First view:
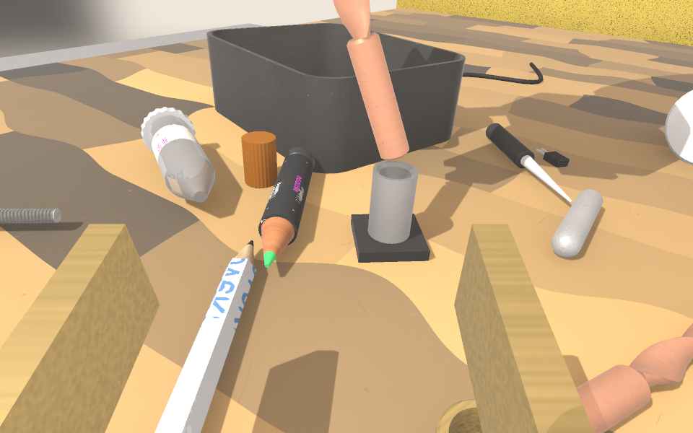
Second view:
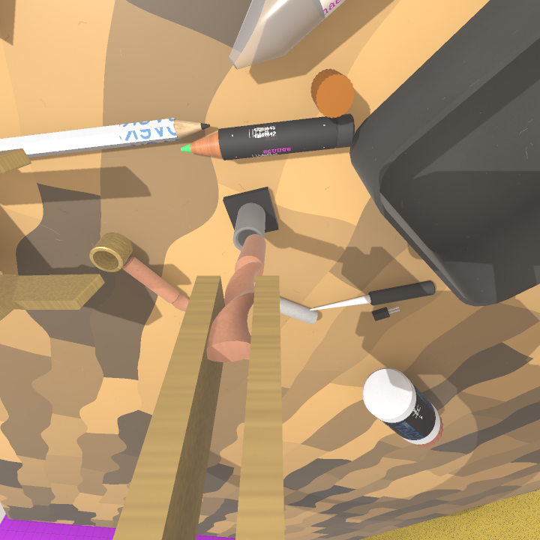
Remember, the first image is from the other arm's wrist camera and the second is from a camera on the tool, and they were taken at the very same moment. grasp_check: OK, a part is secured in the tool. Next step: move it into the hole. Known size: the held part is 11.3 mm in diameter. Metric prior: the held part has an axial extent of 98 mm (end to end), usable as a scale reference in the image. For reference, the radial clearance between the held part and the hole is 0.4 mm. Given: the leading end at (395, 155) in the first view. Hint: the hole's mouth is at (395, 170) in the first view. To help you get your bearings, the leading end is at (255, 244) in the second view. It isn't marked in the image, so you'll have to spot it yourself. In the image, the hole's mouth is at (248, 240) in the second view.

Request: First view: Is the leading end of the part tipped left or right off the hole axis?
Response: right

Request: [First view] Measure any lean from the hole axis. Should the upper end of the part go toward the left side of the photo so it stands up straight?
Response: No

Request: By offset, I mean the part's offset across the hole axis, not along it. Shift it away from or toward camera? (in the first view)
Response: Toward

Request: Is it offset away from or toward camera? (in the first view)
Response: Away

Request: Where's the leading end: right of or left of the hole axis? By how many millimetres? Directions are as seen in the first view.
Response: 0.7 mm left

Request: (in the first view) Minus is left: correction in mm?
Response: 0.7 mm
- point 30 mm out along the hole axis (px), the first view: (404, 91)
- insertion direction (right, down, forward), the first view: [-0.05, 0.85, 0.52]
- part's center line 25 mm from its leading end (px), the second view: (252, 256)
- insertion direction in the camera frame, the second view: [0.00, -0.63, 0.77]
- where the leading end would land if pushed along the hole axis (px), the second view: (255, 239)
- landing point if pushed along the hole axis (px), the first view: (394, 165)
